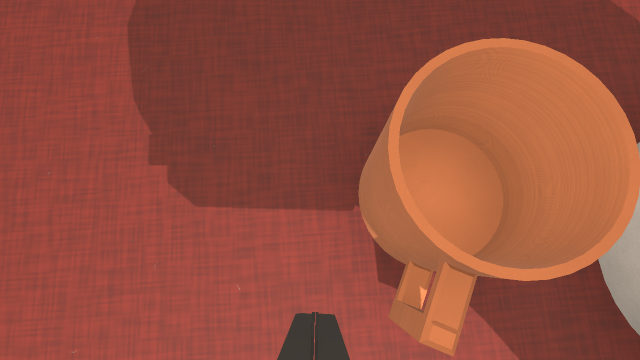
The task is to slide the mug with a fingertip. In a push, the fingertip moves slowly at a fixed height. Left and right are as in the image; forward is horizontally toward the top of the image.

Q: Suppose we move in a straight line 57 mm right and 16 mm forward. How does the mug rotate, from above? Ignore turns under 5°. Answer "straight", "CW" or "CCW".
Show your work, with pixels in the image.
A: The push goes from (315, 321) to (476, 273).
In the image, it goes mostly right.
The center of mass is at (452, 193). Projected to the push's height, it's at (485, 177).
The push's line passes below the center of mass.
Pushing right, below the center of mass, turns it counterclockwise.
Answer: CCW

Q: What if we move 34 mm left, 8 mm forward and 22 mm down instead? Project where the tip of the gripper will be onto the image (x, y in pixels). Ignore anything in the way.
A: (231, 292)

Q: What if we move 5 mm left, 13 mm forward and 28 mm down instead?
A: (302, 276)

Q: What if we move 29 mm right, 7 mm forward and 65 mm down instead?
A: (371, 287)

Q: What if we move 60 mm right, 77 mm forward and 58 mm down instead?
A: (425, 153)

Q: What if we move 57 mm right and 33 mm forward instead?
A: (472, 225)

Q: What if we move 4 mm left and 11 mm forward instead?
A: (303, 288)

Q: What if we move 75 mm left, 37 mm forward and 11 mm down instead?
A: (122, 216)

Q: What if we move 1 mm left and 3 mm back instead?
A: (311, 329)
